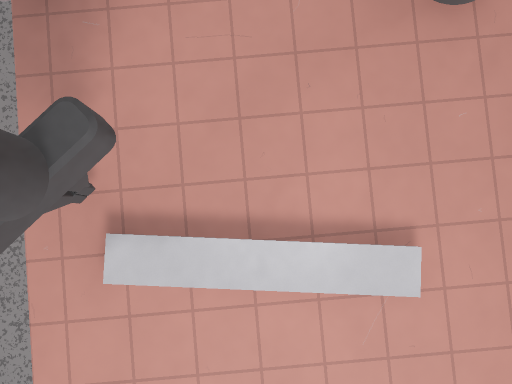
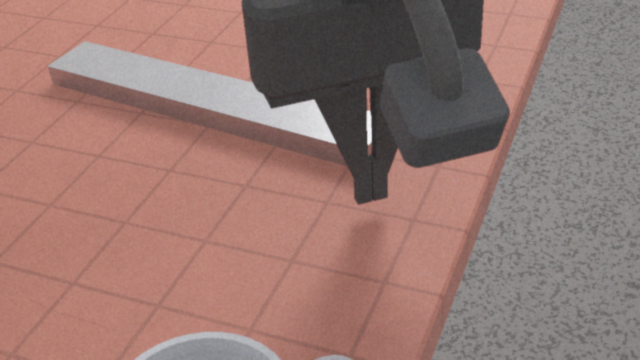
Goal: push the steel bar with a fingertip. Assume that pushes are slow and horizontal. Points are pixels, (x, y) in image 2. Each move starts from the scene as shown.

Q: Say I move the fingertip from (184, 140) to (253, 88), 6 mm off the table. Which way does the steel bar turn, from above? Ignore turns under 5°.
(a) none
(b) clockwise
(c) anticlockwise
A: c

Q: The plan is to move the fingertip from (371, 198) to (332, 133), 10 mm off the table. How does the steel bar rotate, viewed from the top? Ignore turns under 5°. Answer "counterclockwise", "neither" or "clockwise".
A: counterclockwise

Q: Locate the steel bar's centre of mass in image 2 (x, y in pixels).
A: (209, 99)

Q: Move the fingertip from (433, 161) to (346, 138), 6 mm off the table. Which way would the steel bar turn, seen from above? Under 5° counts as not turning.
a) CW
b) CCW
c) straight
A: c

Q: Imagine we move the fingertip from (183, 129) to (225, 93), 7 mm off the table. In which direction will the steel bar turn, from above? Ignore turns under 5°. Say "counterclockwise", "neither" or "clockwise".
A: counterclockwise

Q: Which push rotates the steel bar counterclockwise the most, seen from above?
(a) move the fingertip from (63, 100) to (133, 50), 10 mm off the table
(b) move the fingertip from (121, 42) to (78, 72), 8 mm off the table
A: (b)

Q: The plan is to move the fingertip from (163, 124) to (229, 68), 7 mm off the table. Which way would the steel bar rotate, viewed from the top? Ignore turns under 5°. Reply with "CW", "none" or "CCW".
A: CW

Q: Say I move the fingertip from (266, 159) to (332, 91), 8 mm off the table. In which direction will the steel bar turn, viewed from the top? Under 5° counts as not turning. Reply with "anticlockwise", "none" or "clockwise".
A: anticlockwise

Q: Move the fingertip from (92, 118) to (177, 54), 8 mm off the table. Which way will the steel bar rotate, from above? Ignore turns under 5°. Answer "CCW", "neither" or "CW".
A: CW

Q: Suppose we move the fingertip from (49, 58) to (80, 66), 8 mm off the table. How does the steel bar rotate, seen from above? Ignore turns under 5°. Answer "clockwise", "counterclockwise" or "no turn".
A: no turn
